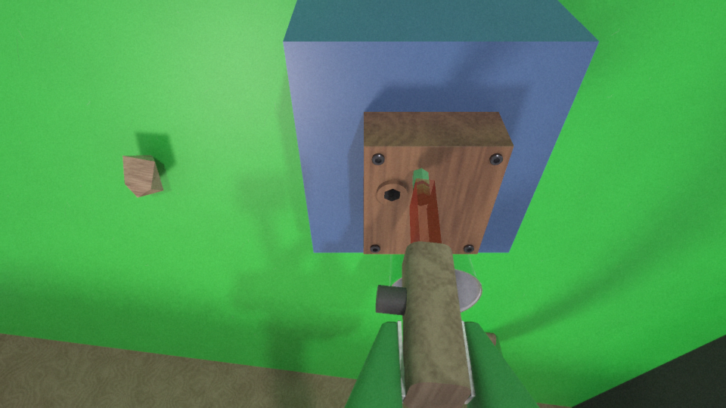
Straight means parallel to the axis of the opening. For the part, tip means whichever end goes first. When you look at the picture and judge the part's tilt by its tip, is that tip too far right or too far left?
The tip is too far right.
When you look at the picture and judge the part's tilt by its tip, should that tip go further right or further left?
The tip should go further left.
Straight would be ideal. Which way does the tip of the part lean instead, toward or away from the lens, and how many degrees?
Away from the lens, 3°
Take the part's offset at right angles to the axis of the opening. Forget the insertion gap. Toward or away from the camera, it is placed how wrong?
Too much toward the camera
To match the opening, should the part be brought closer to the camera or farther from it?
Farther
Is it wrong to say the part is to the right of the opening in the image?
No
